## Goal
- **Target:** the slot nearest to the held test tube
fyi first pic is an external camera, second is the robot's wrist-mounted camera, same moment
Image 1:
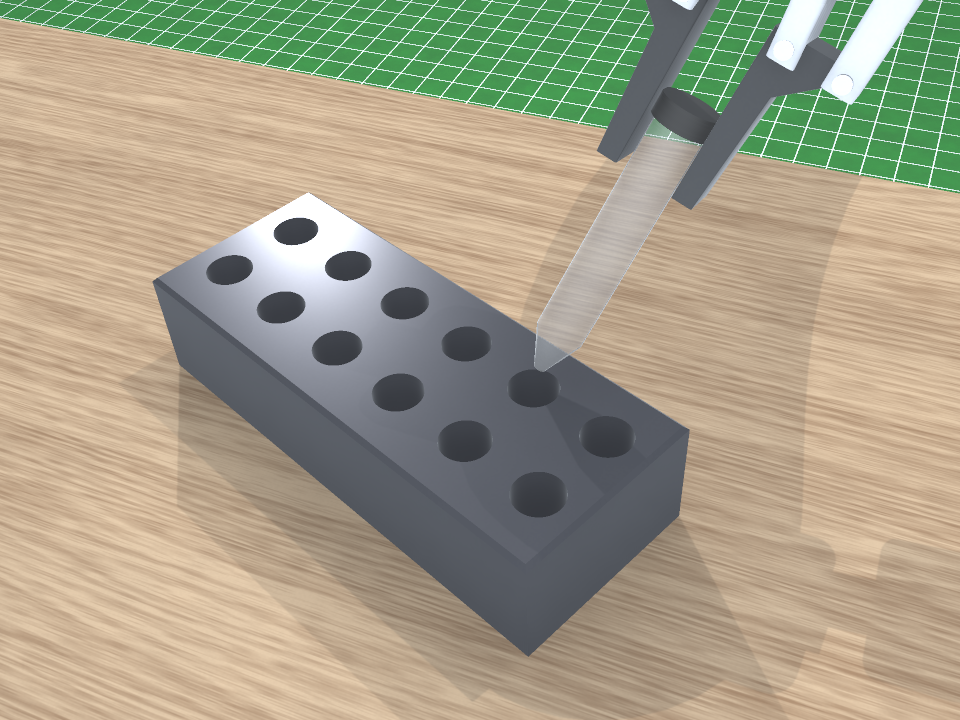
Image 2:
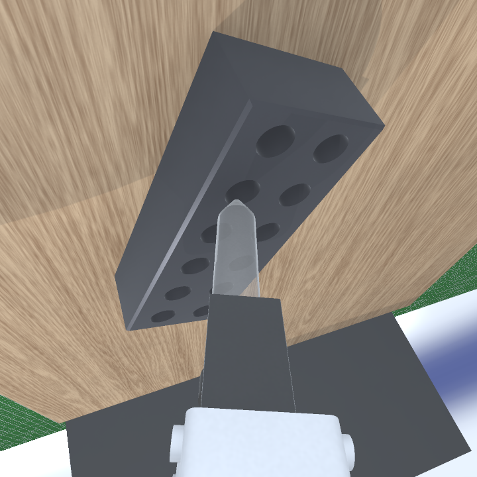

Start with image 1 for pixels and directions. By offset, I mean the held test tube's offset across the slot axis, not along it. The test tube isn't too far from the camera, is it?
Yes, it is.
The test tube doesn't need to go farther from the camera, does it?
No, it doesn't.
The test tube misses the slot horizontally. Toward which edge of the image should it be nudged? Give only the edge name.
left
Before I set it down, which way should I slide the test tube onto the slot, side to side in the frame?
Left
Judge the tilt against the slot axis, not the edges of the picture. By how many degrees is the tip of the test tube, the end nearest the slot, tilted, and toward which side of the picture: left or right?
27° to the left
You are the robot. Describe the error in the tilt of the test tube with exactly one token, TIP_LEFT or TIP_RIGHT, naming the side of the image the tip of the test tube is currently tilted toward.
TIP_LEFT
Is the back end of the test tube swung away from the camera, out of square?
Yes
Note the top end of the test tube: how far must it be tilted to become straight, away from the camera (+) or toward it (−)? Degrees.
-12°
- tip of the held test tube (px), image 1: [539, 367]
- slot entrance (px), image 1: [533, 388]
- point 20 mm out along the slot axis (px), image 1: [532, 336]
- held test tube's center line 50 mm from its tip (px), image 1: [624, 222]
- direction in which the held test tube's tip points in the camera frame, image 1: [-0.42, 0.76, 0.50]
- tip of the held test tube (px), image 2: [236, 203]
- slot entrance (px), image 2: [242, 193]
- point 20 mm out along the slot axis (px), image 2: [260, 232]
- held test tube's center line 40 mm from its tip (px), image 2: [236, 270]
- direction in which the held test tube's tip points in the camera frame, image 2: [0.00, -0.60, 0.80]
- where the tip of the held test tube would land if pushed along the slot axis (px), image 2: [233, 194]
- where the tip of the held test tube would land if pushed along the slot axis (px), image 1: [539, 378]
